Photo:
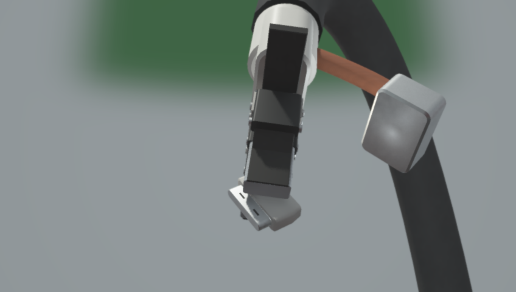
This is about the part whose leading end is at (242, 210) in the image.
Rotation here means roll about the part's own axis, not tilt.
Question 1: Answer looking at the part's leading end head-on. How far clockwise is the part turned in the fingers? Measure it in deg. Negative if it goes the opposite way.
-6
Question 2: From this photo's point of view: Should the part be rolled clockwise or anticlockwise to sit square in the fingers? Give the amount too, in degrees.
6° clockwise
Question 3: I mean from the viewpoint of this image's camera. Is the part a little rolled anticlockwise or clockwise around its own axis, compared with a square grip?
anticlockwise
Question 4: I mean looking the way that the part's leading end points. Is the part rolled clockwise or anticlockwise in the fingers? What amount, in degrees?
6° clockwise
